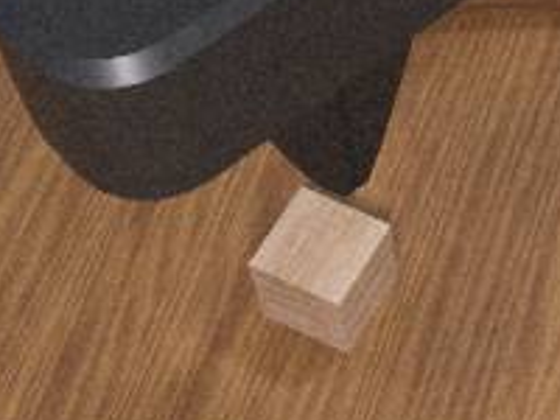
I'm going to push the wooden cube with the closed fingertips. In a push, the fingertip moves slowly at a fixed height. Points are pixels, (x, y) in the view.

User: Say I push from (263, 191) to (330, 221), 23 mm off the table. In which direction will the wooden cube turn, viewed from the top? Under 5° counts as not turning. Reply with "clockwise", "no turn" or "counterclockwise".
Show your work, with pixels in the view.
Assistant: In the view, it goes mostly right.
The center of mass is at (325, 270). Projected to the push's height, it's at (323, 263).
The push's line passes above the center of mass.
Pushing right, above the center of mass, turns it clockwise.
Answer: clockwise
